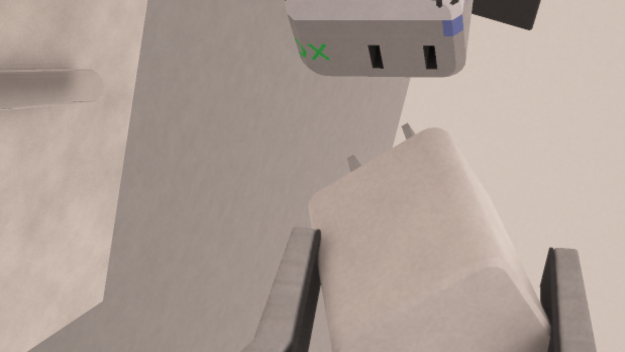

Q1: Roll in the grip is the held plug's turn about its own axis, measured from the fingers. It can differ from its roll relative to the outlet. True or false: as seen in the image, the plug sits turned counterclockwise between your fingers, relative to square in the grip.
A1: True
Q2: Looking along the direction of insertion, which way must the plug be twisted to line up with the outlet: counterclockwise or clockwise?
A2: clockwise
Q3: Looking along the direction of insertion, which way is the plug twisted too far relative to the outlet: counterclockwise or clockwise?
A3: counterclockwise
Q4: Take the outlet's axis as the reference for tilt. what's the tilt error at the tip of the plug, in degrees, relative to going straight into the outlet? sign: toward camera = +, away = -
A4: -21.5°
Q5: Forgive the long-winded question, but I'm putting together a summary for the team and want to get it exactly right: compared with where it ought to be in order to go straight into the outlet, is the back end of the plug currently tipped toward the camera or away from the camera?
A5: Toward
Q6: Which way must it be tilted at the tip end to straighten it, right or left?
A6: right
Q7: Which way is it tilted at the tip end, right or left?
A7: left
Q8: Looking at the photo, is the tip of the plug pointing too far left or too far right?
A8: It's pointing too far left.
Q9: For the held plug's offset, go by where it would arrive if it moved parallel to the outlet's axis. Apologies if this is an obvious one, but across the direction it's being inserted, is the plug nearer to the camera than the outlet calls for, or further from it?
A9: nearer
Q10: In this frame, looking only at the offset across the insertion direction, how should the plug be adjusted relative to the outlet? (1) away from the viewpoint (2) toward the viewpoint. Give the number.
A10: 1
